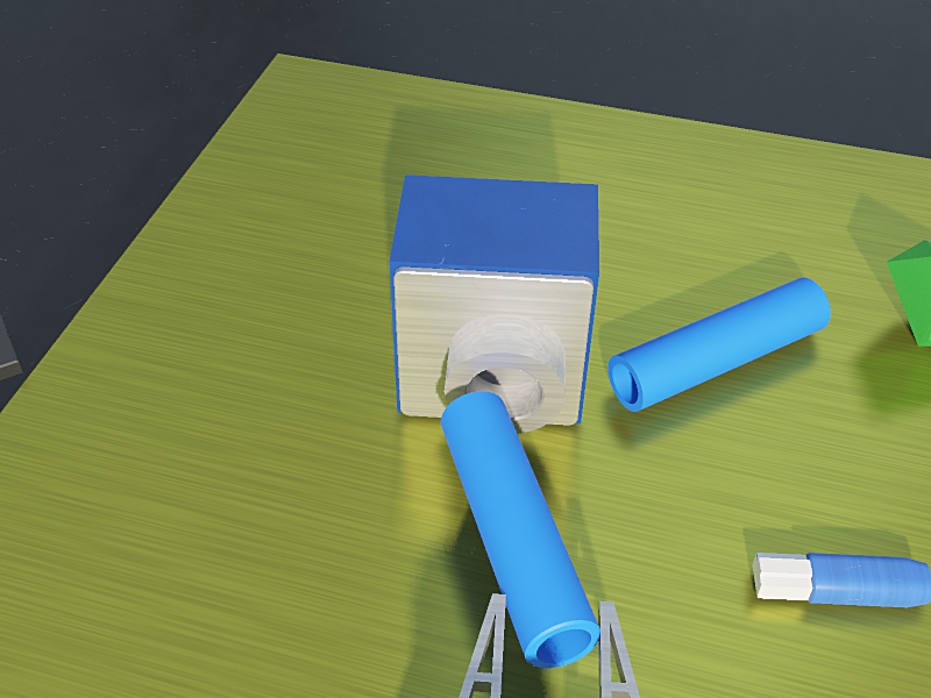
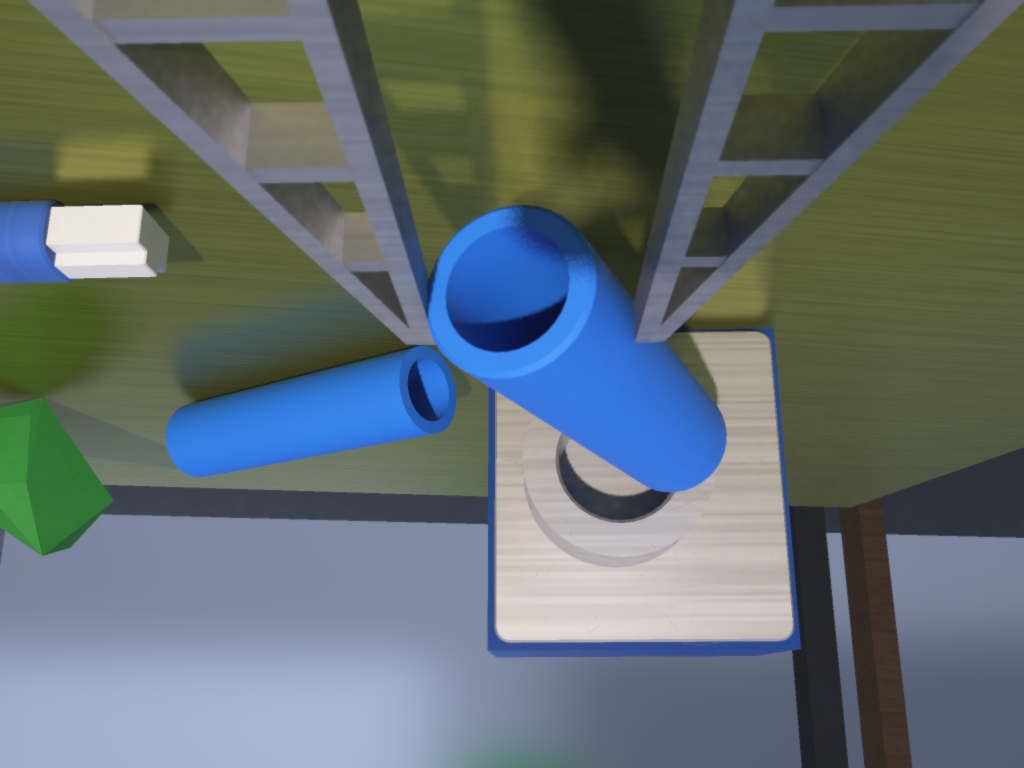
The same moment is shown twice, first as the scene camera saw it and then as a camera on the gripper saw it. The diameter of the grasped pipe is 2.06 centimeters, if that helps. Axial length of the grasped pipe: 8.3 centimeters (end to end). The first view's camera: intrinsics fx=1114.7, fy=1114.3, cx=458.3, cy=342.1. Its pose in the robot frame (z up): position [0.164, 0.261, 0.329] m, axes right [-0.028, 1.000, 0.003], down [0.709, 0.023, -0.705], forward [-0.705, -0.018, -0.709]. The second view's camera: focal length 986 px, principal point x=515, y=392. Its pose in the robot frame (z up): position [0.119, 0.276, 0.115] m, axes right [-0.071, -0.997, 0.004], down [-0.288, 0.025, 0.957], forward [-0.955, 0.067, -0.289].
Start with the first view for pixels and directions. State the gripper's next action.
Tilt the grasped pipe's rear end 20° to the left and 2° further from the camera, pivoting on its tip. Shift the grasped pipe 9.2 mm to the right and 2.7 mm nearer to the camera. Then slide it straight in.

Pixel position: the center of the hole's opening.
x=504, y=394

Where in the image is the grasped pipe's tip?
x=472, y=415

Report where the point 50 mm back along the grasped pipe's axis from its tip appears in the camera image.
x=523, y=543

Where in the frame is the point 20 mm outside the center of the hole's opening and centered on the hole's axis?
x=501, y=444

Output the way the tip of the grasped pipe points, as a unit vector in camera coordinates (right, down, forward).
[-0.27, -0.66, 0.70]

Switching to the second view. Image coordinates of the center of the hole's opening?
x=619, y=459

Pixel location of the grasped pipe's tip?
x=671, y=437

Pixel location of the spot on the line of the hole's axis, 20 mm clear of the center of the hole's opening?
x=628, y=433

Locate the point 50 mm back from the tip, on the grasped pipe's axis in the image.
x=593, y=367

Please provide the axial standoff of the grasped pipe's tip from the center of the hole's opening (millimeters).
7.0 mm

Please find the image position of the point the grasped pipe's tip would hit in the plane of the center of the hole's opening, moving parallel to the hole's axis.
x=666, y=446

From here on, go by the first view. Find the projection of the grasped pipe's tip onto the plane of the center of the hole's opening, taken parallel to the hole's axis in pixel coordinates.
x=474, y=398
